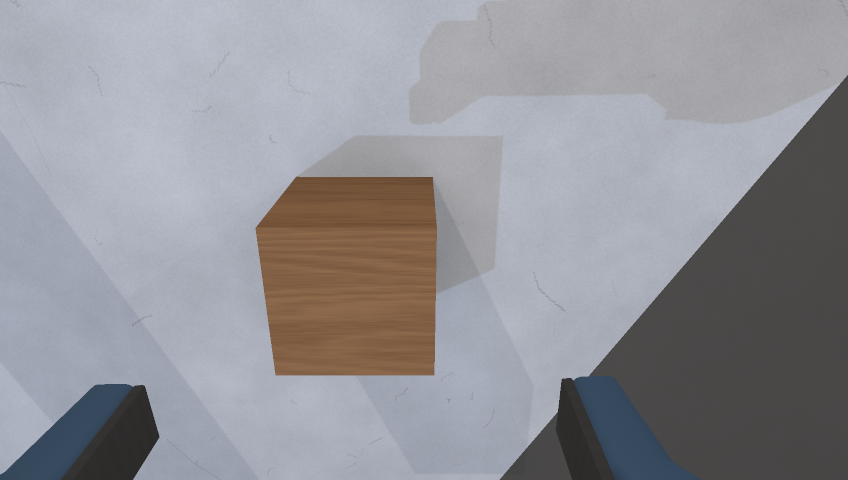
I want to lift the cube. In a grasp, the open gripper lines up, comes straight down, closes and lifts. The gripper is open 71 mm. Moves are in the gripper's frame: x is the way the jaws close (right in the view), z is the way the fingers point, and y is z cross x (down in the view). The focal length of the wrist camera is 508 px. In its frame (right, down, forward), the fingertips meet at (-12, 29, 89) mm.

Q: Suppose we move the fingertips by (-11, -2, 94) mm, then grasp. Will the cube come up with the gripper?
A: Yes

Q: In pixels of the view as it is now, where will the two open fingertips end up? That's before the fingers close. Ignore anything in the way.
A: (253, 213) and (459, 210)
